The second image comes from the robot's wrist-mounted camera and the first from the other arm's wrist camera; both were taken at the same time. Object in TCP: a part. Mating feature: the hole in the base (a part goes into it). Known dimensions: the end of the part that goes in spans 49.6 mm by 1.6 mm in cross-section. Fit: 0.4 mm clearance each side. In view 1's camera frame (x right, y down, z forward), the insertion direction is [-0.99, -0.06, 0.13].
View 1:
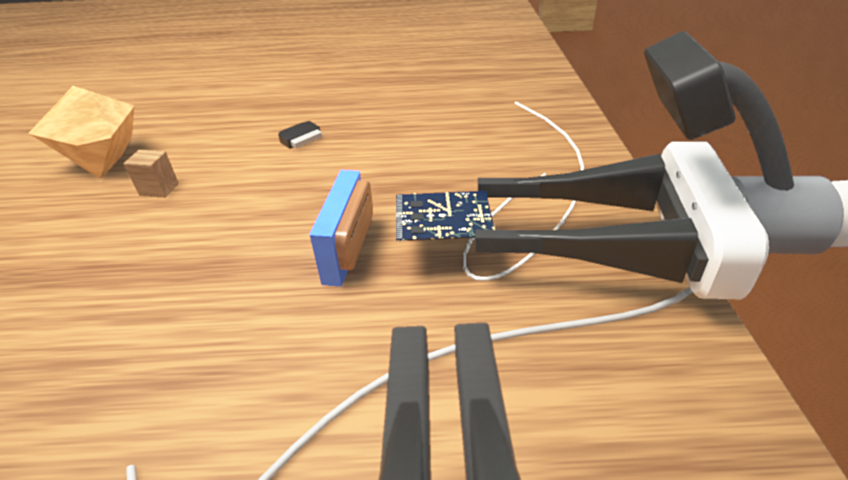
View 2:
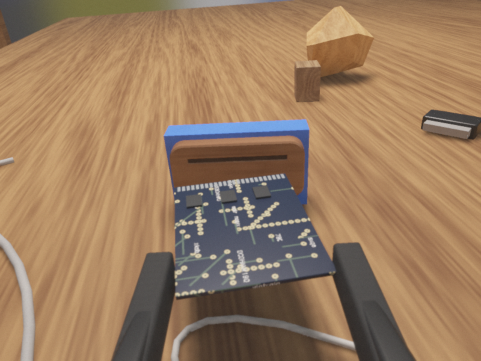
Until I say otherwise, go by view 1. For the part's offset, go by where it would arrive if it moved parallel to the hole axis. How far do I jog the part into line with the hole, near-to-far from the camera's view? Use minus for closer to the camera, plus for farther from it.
+2.6 mm

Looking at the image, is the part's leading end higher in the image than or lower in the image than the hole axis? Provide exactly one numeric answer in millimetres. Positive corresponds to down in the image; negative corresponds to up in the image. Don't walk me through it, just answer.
-0.2

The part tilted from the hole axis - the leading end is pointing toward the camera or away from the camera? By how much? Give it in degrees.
Toward, 8°

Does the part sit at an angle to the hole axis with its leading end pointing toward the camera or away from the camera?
Toward

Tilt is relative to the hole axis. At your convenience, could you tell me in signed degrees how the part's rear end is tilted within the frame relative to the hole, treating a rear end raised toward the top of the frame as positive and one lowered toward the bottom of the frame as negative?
+6°

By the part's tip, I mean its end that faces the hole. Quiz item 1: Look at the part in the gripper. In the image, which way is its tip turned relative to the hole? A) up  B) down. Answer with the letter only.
B
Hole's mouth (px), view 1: (360, 214)
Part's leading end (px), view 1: (396, 216)
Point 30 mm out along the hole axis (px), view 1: (403, 217)
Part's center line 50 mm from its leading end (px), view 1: (470, 213)
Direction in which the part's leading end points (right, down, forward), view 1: [-1.00, 0.04, -0.01]
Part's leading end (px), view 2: (230, 181)
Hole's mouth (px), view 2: (237, 159)
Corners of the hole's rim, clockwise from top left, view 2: (187, 159), (287, 155), (287, 159), (187, 163)
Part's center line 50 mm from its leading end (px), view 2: (250, 255)
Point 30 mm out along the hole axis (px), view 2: (234, 190)
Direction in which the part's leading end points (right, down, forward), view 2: [-0.15, -0.48, 0.86]
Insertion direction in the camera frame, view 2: [0.03, -0.49, 0.87]
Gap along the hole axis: 25.7 mm
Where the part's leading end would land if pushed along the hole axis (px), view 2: (233, 156)
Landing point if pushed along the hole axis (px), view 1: (359, 214)

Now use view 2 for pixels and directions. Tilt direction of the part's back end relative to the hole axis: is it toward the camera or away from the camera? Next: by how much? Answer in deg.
Toward, 1°

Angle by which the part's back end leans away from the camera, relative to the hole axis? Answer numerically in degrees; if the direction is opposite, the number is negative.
-1

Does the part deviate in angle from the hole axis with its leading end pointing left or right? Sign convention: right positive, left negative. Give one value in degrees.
-10

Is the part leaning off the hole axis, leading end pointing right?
No
